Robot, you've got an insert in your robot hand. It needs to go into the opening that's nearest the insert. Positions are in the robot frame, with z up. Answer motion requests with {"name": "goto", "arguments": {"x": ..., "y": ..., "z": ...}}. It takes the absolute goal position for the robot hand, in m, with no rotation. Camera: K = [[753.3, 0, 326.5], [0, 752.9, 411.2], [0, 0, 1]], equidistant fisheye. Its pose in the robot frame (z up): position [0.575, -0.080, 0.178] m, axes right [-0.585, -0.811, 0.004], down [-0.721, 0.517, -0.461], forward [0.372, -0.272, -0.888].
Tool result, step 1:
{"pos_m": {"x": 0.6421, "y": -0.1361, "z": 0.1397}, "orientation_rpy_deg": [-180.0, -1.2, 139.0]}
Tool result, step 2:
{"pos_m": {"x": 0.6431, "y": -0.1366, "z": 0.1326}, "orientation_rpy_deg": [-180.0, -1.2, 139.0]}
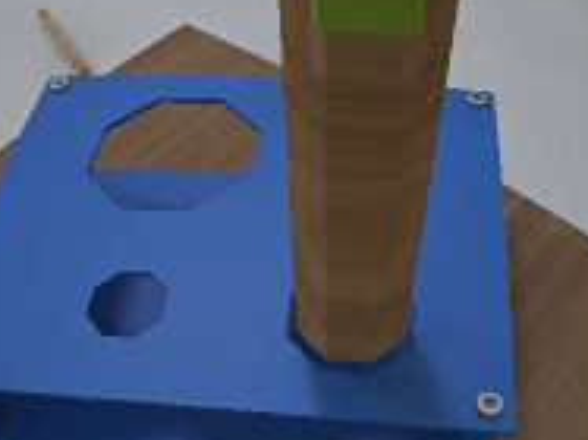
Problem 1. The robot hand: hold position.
{"name": "goto", "arguments": {"x": 0.6431, "y": -0.1366, "z": 0.1326}}
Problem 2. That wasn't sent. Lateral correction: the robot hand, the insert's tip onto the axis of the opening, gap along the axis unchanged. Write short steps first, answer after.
Now at {"x": 0.6431, "y": -0.1366, "z": 0.1326}
Move by {"x": 0.0015, "y": -0.0010, "z": 0.0000}
x: 0.6431 + 0.0015 = 0.6446
y: -0.1366 - 0.0010 = -0.1376
z: 0.1326 + 0.0000 = 0.1326
=> {"name": "goto", "arguments": {"x": 0.6446, "y": -0.1376, "z": 0.1326}}
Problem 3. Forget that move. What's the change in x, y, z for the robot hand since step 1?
{"x": 0.0010, "y": -0.0005, "z": -0.0071}
